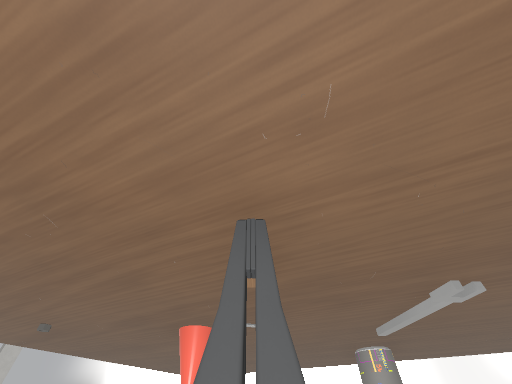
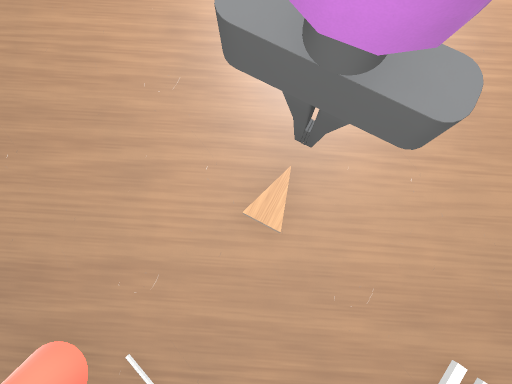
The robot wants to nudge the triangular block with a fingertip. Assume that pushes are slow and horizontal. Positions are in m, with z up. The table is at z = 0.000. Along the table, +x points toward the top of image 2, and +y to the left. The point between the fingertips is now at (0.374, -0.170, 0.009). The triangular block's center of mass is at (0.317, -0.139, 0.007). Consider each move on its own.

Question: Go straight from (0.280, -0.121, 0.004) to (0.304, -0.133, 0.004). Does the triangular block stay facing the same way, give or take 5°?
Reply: Yes.

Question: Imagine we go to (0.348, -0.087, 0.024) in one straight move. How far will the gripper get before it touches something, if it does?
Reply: All the way

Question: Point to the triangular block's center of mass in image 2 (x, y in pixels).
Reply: (271, 204)

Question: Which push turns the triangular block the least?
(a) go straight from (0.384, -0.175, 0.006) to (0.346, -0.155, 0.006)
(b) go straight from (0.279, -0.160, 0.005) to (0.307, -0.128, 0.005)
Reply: (a)

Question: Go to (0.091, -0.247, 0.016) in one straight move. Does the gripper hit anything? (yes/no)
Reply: no

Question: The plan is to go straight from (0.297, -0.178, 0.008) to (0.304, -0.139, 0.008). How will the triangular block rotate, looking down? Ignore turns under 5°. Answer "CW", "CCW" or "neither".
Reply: CW
